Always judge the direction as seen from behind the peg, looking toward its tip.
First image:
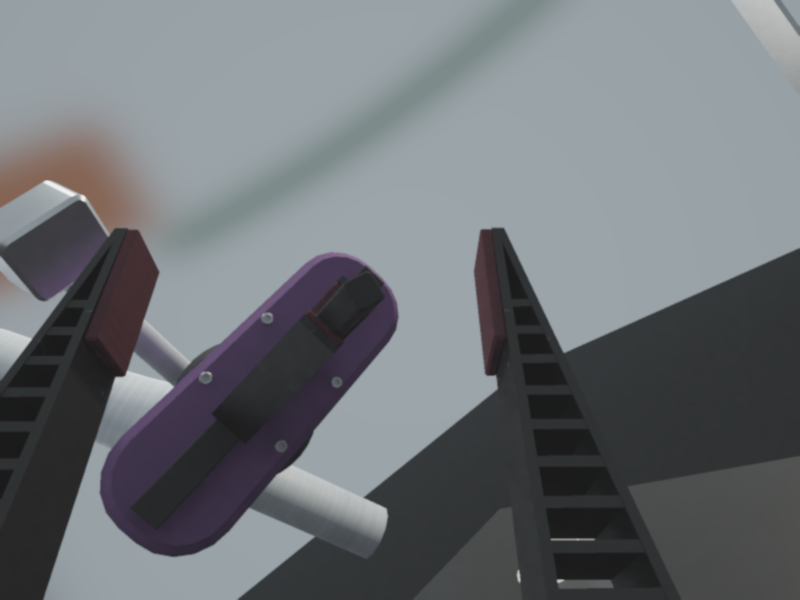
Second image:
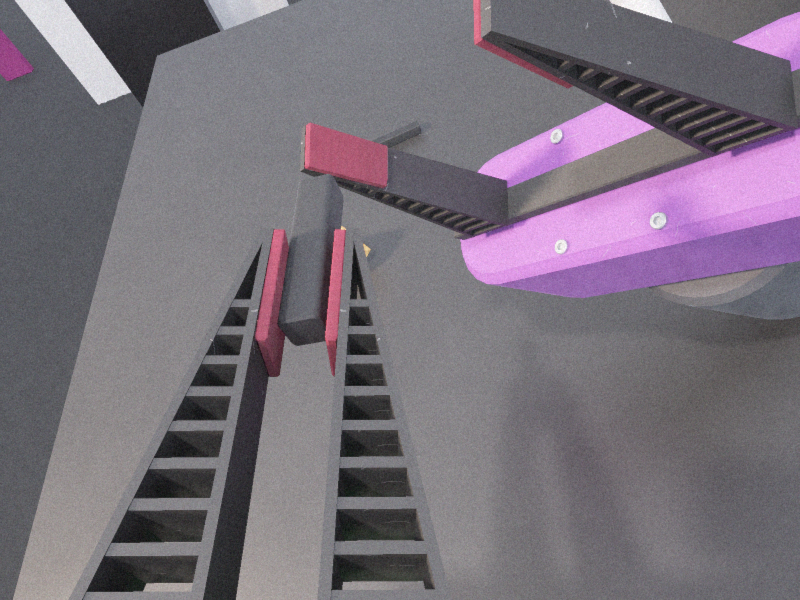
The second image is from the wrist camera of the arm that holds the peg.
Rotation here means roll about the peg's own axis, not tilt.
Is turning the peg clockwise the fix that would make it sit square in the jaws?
Yes
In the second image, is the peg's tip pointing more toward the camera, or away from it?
Away
